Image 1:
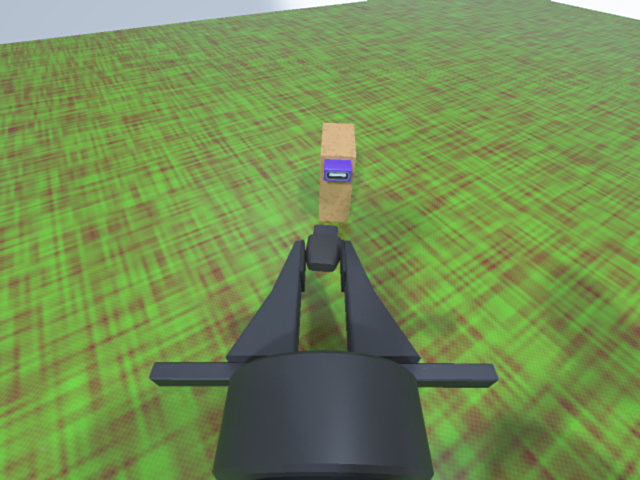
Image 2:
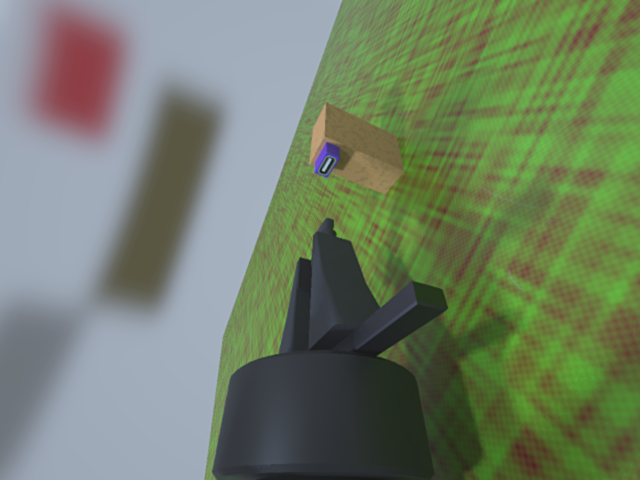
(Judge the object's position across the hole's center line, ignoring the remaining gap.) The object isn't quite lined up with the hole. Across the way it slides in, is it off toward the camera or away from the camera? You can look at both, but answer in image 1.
away
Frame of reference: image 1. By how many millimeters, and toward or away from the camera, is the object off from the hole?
2.8 mm away from the camera.
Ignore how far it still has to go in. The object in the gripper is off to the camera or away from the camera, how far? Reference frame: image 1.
Away from the camera, 2.8 mm.
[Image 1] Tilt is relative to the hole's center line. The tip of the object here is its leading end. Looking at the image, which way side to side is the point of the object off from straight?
Right
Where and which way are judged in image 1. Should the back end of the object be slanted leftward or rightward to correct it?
It should be slanted rightward.
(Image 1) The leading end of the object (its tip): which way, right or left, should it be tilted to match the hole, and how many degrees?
Left, 3°
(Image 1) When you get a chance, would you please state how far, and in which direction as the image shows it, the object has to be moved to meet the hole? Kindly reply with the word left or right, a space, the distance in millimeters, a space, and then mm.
right 5.6 mm
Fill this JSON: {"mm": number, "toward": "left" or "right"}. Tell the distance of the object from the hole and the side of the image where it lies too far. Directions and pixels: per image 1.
{"mm": 5.6, "toward": "left"}
